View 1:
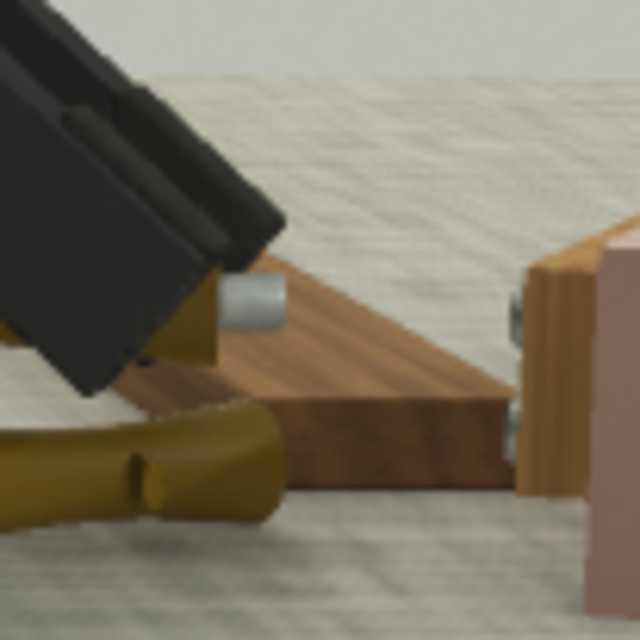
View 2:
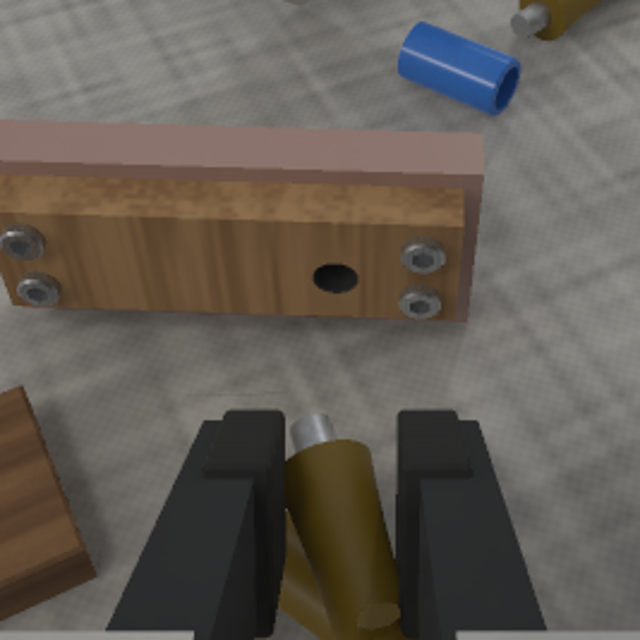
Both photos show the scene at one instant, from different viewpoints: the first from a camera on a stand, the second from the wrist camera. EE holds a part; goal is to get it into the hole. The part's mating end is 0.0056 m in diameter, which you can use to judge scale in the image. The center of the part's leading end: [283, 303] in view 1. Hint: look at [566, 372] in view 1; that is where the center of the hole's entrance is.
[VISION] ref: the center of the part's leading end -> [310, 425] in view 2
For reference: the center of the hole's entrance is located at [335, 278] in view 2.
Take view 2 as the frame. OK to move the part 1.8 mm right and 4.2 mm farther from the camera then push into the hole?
Not yet. Swing the part's back end 19 degrees left, pivoting on its tip. Then make that move, and push it straight in.
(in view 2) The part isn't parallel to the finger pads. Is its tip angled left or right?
left
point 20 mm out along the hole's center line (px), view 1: [361, 356]
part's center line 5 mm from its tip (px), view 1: [231, 302]
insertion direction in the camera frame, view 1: [0.93, 0.07, -0.36]
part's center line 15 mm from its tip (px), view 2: [342, 529]
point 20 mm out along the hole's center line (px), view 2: [326, 391]
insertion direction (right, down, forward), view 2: [0.04, -0.75, 0.66]
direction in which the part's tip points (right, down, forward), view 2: [-0.29, -0.73, 0.63]
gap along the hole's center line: 28.2 mm
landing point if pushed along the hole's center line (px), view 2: [325, 259]
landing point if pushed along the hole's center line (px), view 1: [572, 325]
